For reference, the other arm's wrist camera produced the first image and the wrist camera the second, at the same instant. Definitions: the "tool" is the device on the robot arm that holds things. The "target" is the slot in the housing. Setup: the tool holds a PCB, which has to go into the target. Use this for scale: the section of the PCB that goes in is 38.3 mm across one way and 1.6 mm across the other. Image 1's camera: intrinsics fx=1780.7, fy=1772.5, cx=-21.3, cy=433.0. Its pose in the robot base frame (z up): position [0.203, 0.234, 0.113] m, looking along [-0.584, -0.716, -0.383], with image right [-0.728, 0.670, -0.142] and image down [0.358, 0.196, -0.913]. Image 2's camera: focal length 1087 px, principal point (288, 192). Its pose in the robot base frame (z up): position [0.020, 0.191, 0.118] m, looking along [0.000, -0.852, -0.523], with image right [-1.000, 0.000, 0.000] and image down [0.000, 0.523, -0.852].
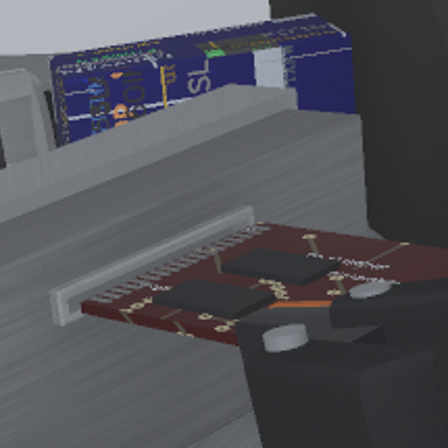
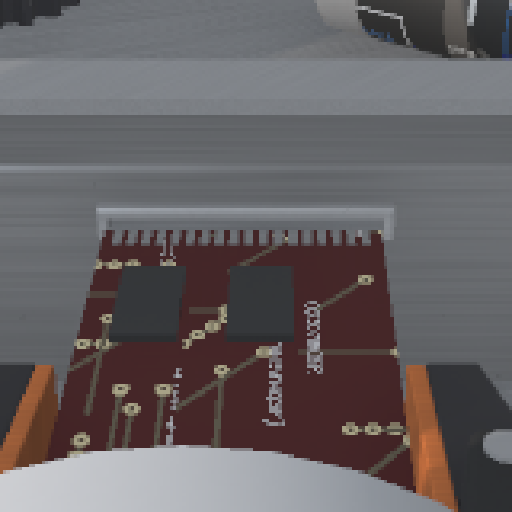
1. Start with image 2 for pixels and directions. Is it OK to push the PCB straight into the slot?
Yes. It's lined up and straight, so guide it straight in.
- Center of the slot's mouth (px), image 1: (163, 264)
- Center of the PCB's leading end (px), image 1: (173, 265)
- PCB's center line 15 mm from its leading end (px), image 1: (255, 279)
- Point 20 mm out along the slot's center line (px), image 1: (272, 282)
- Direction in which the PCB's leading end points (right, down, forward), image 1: [-0.67, -0.20, 0.71]
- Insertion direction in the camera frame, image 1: [-0.67, -0.20, 0.72]
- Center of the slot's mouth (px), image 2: (245, 226)
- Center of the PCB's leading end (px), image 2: (243, 233)
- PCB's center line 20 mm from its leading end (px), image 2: (237, 324)
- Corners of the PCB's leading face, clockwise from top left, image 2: (105, 228), (380, 228), (380, 238), (106, 238)
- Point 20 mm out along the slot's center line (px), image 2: (240, 313)
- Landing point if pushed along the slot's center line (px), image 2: (243, 225)
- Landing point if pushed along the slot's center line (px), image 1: (161, 263)
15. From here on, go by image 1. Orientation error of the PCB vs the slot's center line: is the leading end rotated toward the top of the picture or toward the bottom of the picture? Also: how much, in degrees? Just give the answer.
0°
